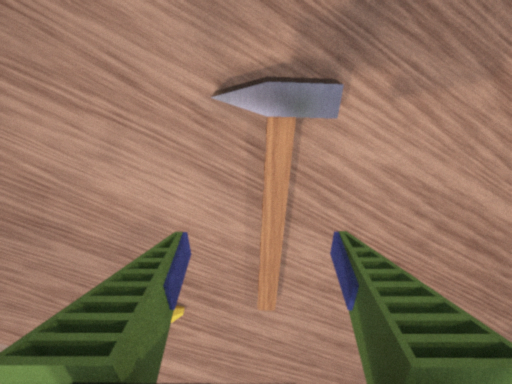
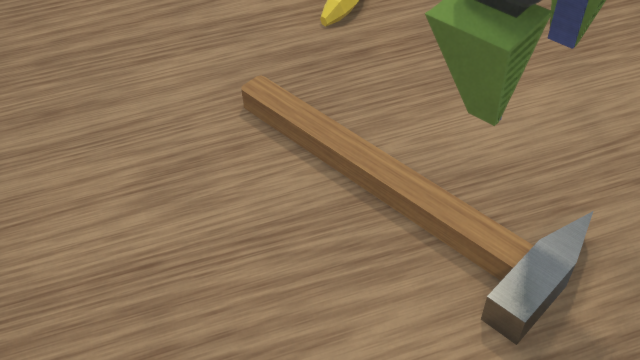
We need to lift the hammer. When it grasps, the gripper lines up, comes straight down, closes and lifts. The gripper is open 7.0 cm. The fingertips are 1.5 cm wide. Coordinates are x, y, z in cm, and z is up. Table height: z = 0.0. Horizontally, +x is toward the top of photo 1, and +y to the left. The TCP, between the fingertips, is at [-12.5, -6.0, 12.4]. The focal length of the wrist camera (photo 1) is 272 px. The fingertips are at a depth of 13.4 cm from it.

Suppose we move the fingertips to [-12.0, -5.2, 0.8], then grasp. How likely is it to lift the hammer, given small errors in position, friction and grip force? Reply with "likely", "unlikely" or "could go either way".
could go either way

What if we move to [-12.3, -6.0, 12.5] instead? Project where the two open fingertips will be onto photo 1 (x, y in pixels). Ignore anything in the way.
[188, 241] and [332, 241]

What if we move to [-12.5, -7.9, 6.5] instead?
[236, 184] and [340, 183]

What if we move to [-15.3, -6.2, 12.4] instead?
[200, 281] and [328, 281]

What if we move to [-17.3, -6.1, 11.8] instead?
[204, 295] and [320, 295]

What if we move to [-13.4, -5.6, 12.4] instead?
[183, 257] and [320, 256]

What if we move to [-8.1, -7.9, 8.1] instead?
[230, 128] and [359, 126]

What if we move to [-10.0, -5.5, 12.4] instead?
[172, 201] and [328, 201]

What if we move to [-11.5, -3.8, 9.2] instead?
[162, 191] and [283, 190]
